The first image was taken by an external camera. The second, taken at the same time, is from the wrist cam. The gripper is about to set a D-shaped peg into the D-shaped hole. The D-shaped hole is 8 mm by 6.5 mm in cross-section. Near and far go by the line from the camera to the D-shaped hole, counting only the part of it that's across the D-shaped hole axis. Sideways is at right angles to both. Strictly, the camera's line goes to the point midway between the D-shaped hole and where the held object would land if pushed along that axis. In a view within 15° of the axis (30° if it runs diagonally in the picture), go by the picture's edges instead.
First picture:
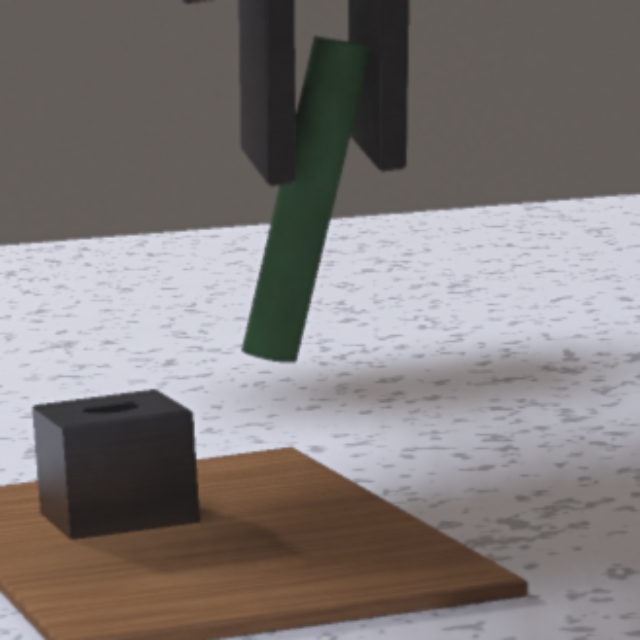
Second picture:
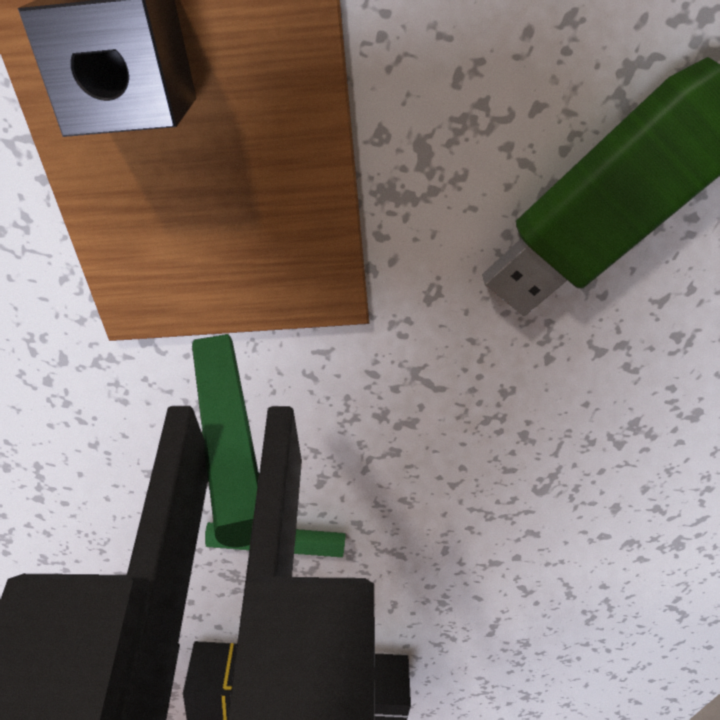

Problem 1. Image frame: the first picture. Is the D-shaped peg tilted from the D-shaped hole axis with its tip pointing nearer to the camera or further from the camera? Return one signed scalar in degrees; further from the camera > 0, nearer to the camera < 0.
1
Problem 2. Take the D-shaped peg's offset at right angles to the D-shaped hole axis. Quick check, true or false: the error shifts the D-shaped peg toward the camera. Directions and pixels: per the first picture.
True
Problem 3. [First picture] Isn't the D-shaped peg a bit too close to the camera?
Yes
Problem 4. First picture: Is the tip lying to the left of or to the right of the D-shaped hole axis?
right
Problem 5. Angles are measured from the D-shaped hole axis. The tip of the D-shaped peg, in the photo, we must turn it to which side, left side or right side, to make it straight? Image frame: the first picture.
right
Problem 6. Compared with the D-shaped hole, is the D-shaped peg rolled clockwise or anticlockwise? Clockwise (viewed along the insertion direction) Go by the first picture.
clockwise
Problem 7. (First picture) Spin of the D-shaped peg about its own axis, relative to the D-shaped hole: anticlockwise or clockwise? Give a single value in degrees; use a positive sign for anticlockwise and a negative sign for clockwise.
-4
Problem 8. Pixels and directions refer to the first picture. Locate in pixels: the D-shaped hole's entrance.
(110, 406)
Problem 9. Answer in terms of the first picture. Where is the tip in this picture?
(269, 355)
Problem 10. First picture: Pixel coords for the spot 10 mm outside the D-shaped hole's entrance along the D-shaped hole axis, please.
(105, 336)
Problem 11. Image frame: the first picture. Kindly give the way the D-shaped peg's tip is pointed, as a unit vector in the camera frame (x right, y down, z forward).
[-0.16, 0.93, 0.33]
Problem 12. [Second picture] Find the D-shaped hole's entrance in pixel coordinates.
(100, 71)
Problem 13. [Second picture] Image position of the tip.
(212, 345)
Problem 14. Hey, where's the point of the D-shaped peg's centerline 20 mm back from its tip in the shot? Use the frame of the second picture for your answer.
(225, 427)
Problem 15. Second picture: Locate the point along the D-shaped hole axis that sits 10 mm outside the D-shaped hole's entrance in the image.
(76, 89)
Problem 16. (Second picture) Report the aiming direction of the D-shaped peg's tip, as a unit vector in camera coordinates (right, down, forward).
[-0.25, -0.63, 0.74]
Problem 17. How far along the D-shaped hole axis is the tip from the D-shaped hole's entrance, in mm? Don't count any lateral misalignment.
12.4 mm
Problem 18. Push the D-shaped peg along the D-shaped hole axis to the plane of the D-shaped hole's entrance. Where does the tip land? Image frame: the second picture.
(224, 306)
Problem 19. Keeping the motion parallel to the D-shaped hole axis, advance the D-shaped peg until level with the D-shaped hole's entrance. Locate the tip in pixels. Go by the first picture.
(274, 452)
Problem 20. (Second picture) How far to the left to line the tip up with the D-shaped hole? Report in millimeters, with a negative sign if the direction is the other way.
35.3
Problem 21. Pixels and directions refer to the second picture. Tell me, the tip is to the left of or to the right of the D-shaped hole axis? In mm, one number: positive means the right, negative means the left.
35.3
